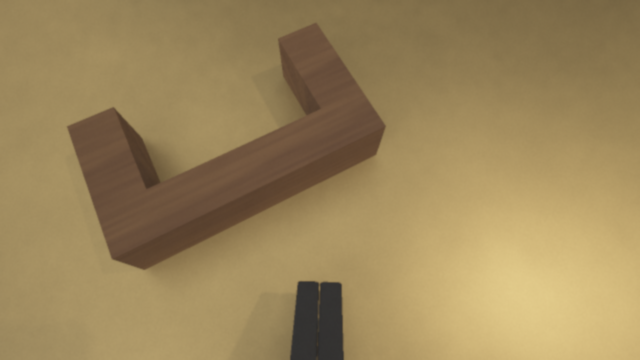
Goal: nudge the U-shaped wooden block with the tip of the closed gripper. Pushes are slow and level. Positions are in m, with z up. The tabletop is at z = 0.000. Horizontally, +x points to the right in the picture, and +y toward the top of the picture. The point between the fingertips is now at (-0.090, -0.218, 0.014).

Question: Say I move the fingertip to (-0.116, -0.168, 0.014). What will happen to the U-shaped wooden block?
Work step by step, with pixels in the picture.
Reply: The push goes from (318, 305) to (246, 163).
In the picture, it goes mostly up.
The center of mass is at (240, 156).
The push's line passes through the center of mass.
Pushing up, through the center of mass, slides it with almost no turn.
Answer: It slides along with almost no turn.
